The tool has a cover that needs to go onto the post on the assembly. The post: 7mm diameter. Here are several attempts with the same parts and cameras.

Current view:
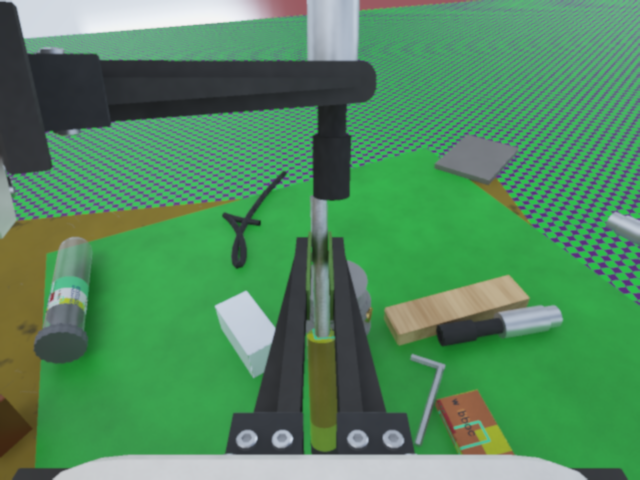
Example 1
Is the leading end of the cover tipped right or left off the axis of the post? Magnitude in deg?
1.6 deg left
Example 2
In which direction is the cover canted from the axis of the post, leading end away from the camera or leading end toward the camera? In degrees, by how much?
2.0 deg away
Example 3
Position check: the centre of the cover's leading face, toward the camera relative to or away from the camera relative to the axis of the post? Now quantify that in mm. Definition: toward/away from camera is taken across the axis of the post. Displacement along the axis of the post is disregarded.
2.7 mm toward
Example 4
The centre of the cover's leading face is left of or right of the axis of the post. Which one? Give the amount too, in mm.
5.2 mm right
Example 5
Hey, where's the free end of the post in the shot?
[318, 196]
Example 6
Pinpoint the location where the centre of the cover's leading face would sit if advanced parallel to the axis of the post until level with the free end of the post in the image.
[331, 197]
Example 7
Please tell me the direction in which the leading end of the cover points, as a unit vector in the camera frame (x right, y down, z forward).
[0.00, 0.94, 0.34]

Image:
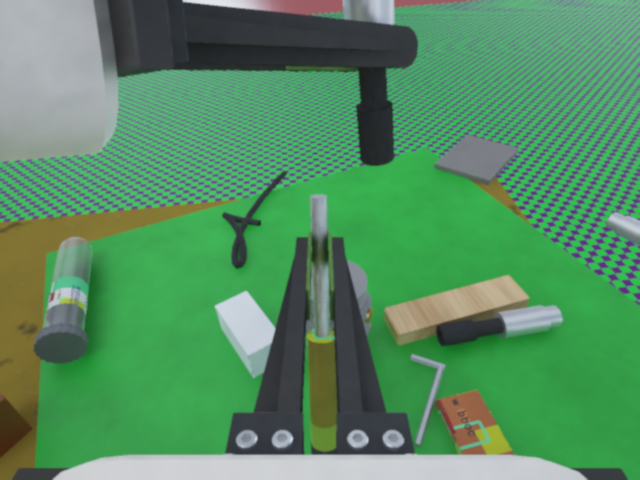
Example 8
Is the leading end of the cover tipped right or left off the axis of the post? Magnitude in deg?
4.6 deg right
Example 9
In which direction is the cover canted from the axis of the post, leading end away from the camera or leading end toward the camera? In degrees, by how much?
17.5 deg away
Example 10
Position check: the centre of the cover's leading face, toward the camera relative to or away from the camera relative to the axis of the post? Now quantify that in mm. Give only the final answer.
20.7 mm away
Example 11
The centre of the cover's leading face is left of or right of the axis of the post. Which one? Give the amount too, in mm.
25.1 mm right
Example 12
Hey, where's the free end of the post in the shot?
[318, 196]
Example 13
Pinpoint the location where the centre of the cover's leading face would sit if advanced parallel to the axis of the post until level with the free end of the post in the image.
[376, 185]
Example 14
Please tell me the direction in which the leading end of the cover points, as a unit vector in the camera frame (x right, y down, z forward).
[0.12, 0.81, 0.57]

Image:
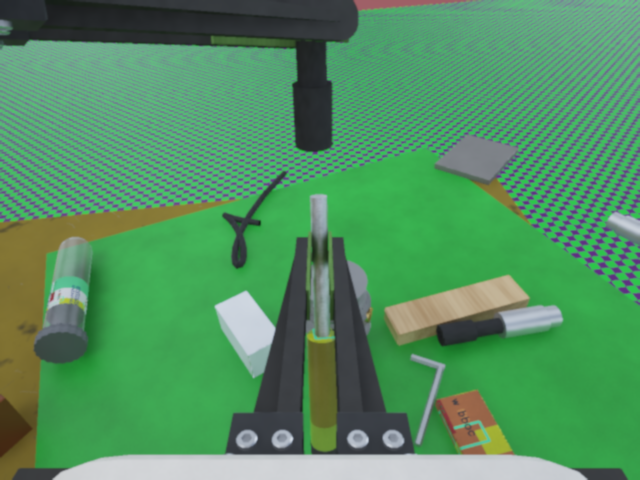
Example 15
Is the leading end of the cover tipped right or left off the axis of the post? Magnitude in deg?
0.0 deg
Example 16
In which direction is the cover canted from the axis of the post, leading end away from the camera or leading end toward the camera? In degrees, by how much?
14.1 deg away
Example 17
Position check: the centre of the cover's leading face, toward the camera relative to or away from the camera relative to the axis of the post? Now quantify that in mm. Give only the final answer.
1.6 mm away
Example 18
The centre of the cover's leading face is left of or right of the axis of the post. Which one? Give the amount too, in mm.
1.2 mm left
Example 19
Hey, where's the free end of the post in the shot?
[318, 196]
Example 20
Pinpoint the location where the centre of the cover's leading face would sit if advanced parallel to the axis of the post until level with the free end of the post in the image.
[315, 195]
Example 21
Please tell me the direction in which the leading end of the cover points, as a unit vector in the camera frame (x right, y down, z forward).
[0.02, 0.85, 0.53]
